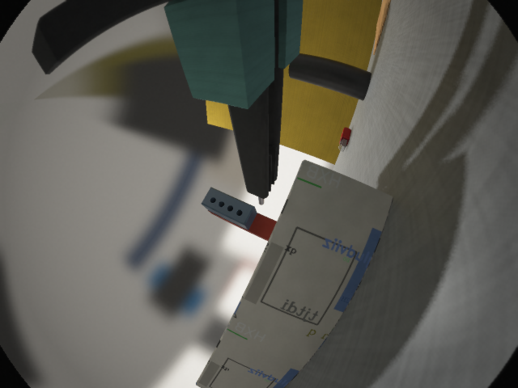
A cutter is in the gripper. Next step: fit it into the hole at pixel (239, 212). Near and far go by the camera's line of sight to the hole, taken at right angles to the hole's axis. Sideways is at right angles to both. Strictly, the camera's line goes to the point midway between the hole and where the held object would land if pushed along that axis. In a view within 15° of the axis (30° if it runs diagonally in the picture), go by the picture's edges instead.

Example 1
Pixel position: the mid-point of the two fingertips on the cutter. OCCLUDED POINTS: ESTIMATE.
(262, 183)

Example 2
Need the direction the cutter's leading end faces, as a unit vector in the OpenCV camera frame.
[0.02, 0.31, 0.95]

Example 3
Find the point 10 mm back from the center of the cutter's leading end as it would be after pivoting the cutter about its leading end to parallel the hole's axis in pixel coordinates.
(260, 198)

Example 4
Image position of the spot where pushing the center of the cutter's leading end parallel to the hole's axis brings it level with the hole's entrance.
(261, 203)

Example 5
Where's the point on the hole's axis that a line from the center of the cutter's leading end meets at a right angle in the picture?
(238, 212)
